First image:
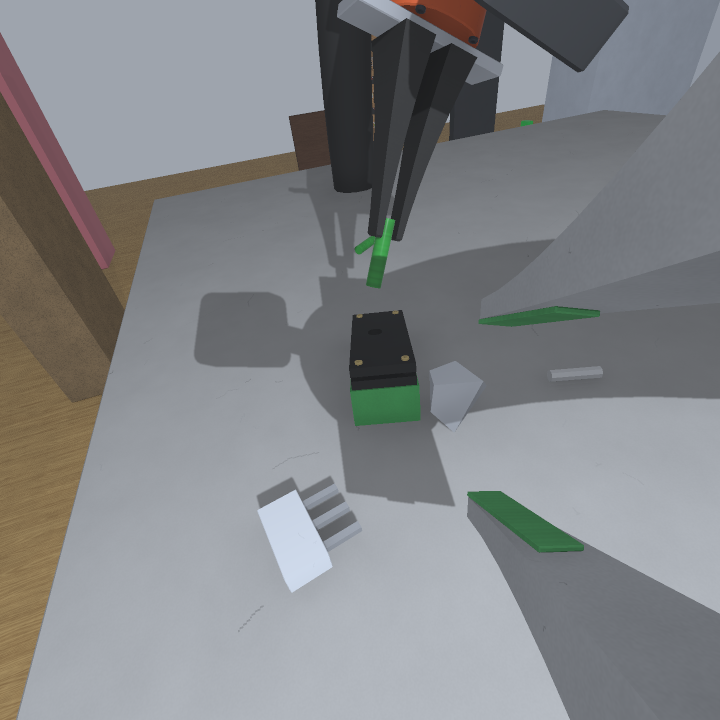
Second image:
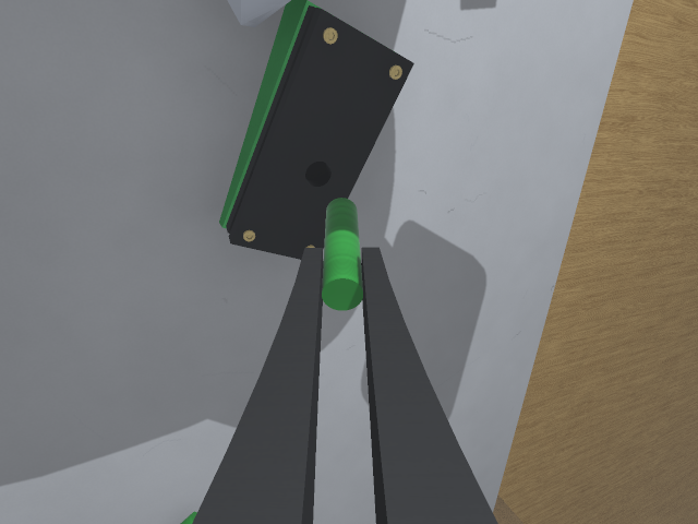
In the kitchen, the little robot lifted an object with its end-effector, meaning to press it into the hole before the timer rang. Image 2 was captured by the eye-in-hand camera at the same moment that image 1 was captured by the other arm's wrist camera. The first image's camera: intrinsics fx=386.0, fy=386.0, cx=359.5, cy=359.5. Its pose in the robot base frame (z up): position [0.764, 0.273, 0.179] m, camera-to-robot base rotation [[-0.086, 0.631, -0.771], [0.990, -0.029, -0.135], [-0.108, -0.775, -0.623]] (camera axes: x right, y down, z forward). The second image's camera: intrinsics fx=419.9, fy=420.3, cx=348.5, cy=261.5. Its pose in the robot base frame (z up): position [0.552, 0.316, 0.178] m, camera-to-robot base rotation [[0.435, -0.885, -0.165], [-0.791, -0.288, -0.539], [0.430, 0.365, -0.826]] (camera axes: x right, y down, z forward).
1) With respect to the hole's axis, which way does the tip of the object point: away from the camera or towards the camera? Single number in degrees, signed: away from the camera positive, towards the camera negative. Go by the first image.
-9

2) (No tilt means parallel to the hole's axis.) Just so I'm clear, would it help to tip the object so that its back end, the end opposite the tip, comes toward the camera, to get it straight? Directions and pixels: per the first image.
Yes

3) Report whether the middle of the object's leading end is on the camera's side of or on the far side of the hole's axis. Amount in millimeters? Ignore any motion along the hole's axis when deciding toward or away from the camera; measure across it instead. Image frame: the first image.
0.7 mm to the far side

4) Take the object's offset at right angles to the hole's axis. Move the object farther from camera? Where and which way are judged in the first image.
No
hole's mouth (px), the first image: (375, 331)
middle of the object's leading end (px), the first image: (373, 286)
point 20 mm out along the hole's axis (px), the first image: (372, 303)
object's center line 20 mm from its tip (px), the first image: (379, 254)
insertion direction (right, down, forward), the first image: [0.11, 0.88, 0.45]
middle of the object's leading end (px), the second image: (341, 211)
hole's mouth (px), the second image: (318, 174)
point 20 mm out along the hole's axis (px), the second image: (335, 196)
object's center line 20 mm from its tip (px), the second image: (342, 245)
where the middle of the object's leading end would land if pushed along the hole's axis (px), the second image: (313, 174)
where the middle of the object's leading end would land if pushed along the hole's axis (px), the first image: (377, 331)
